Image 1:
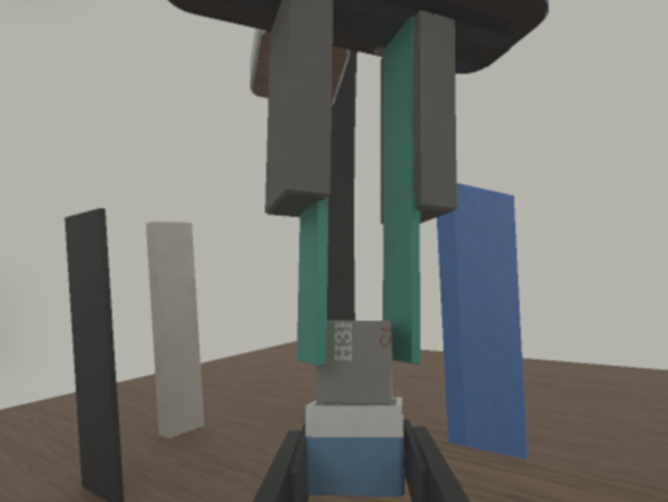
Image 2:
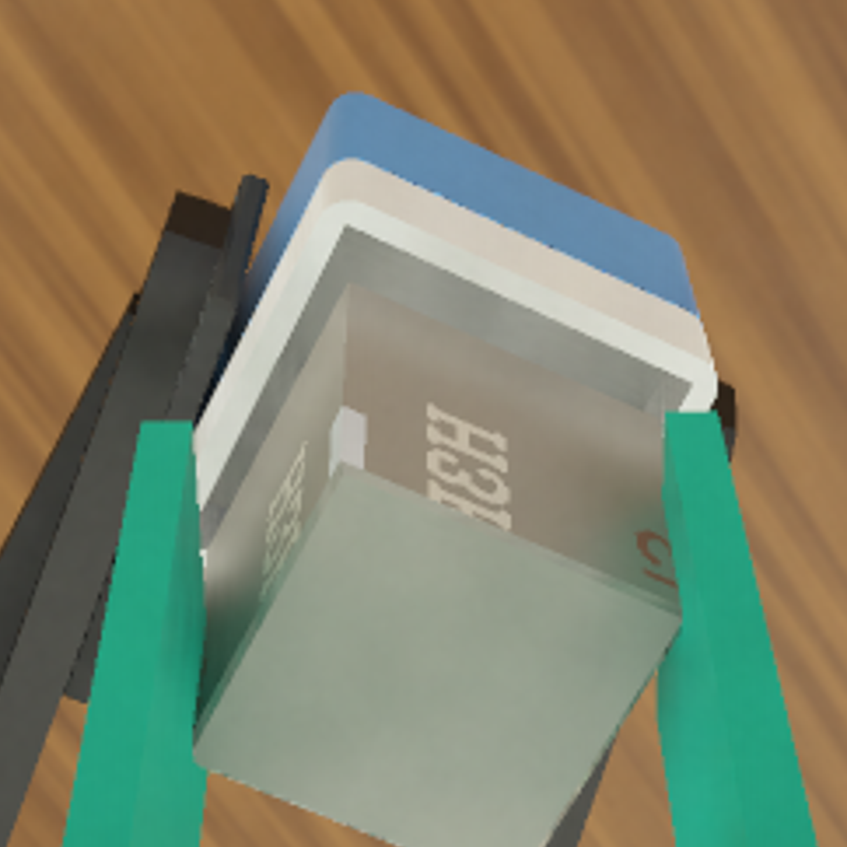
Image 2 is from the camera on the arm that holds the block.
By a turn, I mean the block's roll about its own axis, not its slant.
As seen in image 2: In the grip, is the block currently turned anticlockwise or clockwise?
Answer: Clockwise
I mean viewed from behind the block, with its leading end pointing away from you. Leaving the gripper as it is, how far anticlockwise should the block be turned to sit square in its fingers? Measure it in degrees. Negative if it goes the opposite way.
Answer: 27.3
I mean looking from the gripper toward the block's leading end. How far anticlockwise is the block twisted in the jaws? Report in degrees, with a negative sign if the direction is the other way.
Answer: -27.3
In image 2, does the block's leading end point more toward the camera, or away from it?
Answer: Away
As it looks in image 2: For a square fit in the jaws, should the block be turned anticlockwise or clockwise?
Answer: Anticlockwise
